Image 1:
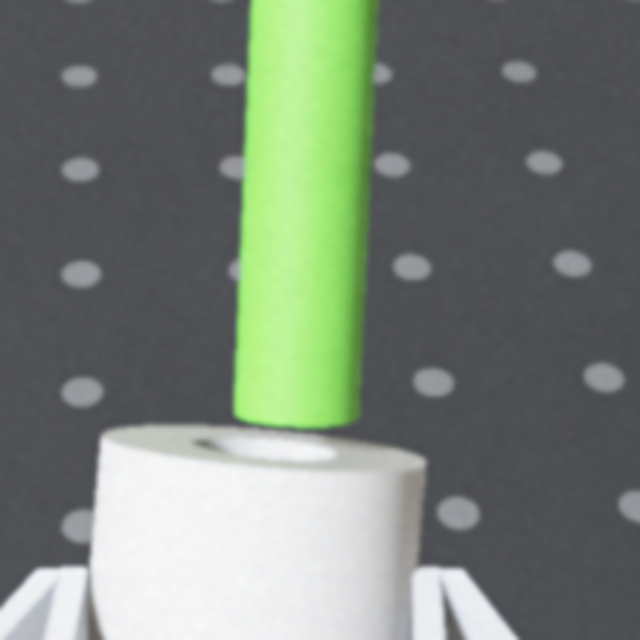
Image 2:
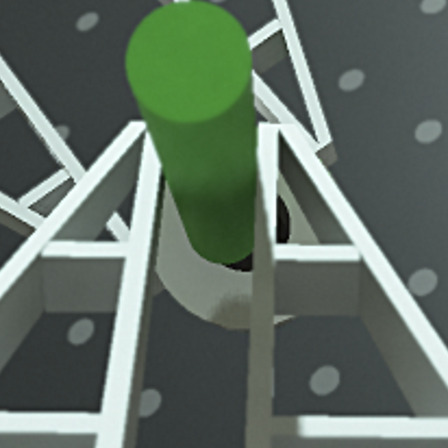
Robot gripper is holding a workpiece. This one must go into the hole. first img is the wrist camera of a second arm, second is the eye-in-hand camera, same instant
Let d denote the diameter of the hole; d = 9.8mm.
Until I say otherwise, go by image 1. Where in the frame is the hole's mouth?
[264, 448]

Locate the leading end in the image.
[296, 415]

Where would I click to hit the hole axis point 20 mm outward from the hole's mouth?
[290, 151]

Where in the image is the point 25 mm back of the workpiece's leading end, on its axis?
[313, 38]

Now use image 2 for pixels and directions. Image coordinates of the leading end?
[224, 225]

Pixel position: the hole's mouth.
[246, 225]

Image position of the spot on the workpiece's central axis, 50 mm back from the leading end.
[203, 127]

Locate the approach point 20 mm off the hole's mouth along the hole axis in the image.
[242, 209]

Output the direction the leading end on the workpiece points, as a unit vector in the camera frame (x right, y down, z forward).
[-0.01, 0.35, 0.94]

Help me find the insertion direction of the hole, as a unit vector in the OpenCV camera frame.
[-0.02, 0.28, 0.96]

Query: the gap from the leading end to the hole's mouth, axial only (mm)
2.5 mm

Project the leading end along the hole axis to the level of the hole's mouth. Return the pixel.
[224, 227]

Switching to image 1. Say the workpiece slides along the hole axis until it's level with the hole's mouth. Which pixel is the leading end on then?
[293, 452]

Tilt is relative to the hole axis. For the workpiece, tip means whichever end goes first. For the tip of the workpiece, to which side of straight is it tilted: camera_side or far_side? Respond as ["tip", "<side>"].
["tip", "far_side"]

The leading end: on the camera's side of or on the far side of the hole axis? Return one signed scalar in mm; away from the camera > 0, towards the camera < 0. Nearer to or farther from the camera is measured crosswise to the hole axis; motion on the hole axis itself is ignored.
-1.3

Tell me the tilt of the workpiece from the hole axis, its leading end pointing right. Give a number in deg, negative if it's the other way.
2.4

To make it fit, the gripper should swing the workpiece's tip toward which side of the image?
Left

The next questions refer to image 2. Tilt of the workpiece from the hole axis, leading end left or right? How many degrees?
right, 0.2°
